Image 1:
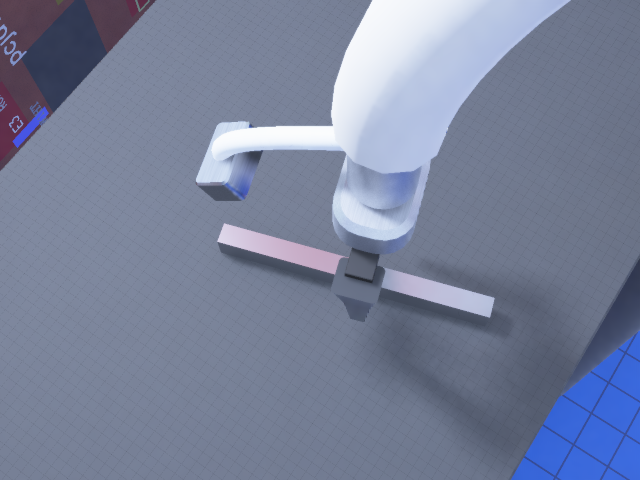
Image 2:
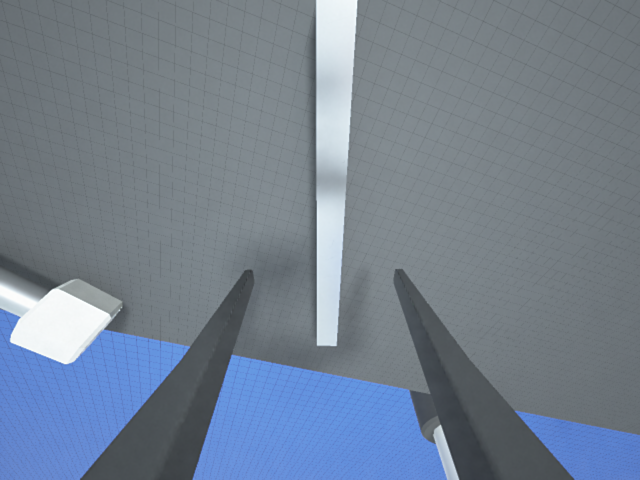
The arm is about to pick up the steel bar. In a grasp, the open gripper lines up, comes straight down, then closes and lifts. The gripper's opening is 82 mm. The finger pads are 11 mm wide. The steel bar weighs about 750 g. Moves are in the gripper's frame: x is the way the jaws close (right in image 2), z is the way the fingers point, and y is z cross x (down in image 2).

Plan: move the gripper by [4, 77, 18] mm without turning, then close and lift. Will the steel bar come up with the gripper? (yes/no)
no

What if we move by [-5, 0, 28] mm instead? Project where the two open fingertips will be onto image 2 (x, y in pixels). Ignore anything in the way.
[255, 249] and [376, 248]

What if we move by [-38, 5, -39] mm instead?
[152, 337] and [329, 337]

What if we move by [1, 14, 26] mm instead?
[267, 268] and [384, 267]
